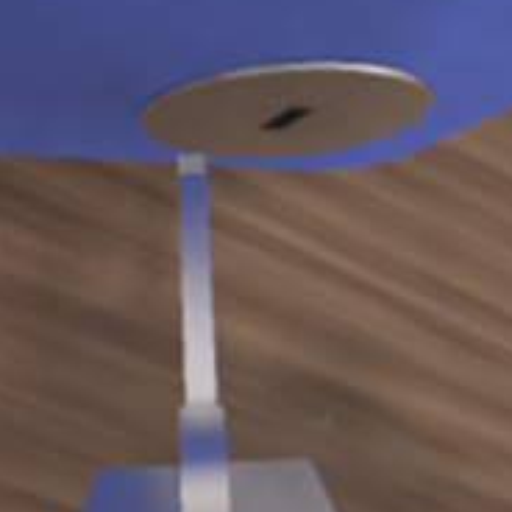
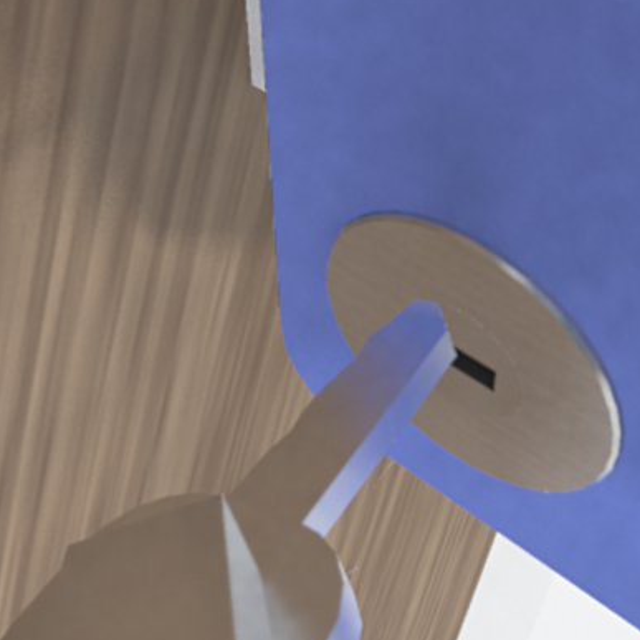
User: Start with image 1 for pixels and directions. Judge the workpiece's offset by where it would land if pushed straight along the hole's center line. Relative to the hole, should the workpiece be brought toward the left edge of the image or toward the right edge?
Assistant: It should be brought toward the right edge.
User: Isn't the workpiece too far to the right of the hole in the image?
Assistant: No
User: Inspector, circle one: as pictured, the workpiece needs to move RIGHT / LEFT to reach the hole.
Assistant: Right
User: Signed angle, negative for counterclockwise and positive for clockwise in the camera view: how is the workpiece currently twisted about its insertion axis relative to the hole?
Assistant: -23.7°
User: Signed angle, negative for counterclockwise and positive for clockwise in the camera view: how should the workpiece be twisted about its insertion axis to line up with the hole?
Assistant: 23.7°
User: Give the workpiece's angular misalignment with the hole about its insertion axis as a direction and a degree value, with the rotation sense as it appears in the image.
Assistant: anticlockwise 23.7 deg
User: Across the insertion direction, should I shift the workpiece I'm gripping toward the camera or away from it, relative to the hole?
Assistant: I should shift it away from the camera.
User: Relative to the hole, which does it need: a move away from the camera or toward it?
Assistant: away
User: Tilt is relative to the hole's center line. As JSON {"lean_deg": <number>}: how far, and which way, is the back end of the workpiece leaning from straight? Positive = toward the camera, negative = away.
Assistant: {"lean_deg": 7.0}
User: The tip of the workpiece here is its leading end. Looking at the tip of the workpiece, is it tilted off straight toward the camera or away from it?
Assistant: Away
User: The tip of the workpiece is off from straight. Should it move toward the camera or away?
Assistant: toward
